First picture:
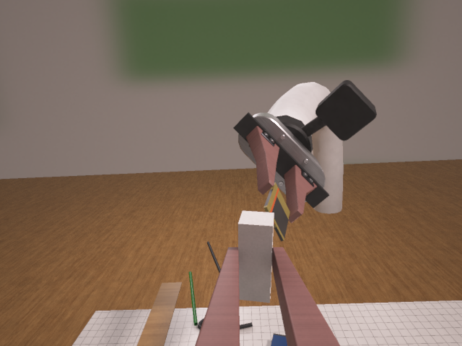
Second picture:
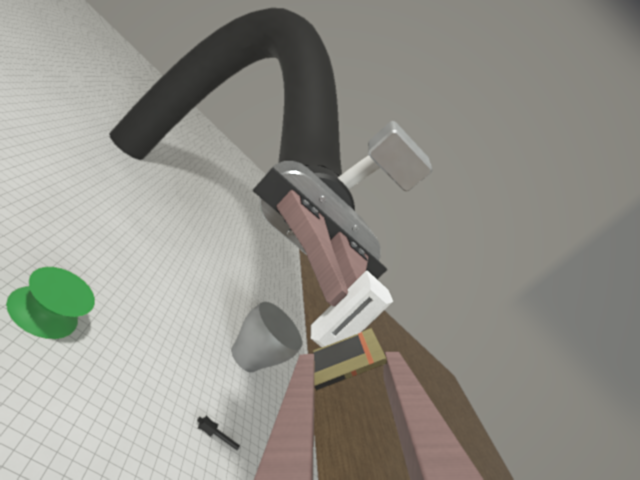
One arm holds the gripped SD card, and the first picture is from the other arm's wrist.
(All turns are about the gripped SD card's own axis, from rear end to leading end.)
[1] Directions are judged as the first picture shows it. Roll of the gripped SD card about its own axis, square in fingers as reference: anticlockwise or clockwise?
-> clockwise

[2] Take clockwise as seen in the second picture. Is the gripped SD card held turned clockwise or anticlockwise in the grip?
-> anticlockwise

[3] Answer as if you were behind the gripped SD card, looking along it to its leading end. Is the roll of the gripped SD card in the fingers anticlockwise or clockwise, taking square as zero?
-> anticlockwise

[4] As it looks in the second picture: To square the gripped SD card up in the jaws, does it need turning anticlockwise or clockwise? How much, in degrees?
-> 20.1° clockwise
